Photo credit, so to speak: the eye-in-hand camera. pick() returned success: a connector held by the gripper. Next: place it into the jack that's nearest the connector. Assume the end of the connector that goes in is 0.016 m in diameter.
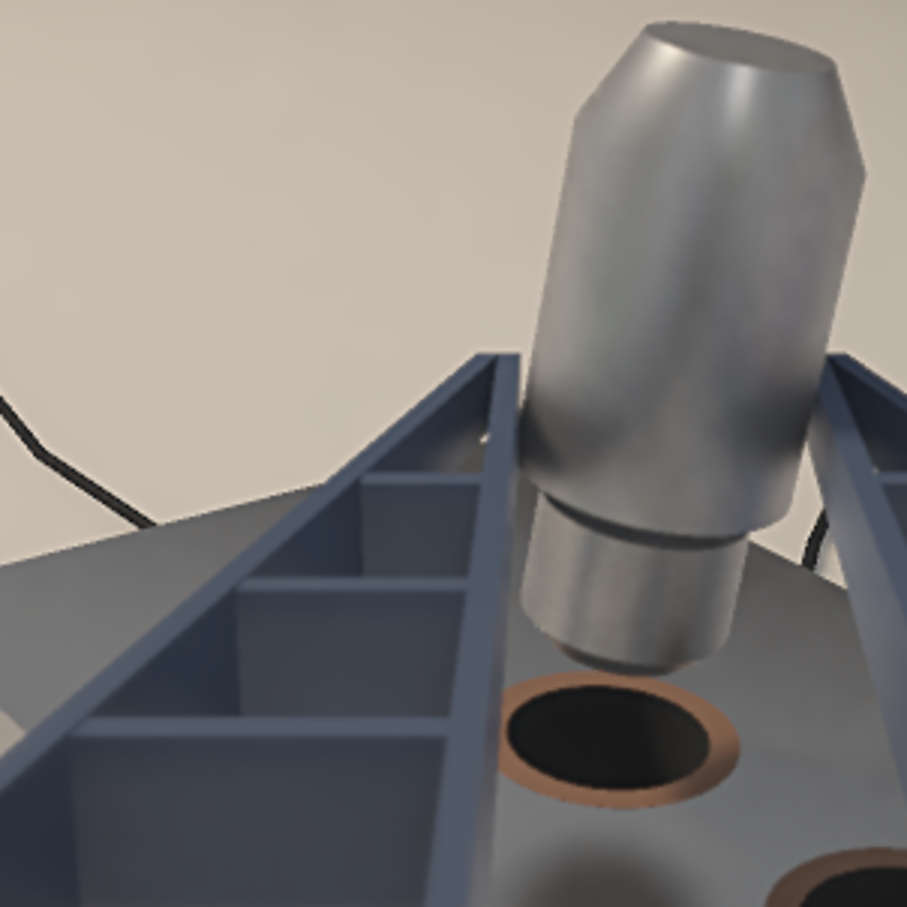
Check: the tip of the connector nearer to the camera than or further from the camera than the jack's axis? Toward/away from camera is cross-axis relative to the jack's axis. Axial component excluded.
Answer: Nearer
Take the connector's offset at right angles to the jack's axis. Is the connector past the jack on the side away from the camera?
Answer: No
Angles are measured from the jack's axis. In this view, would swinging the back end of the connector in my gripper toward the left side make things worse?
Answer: No
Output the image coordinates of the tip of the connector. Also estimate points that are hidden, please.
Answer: (618, 640)
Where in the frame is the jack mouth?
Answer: (608, 736)
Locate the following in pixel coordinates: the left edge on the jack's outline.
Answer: (505, 726)
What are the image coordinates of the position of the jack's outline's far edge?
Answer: (612, 686)
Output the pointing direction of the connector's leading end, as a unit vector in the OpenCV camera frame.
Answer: [-0.18, 0.93, 0.31]
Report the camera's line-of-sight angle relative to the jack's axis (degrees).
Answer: 60.0
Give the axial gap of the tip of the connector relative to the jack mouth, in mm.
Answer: 10.9
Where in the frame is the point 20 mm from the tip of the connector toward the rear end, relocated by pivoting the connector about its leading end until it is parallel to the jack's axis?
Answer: (639, 395)
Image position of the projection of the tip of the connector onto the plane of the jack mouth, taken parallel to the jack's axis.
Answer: (608, 765)
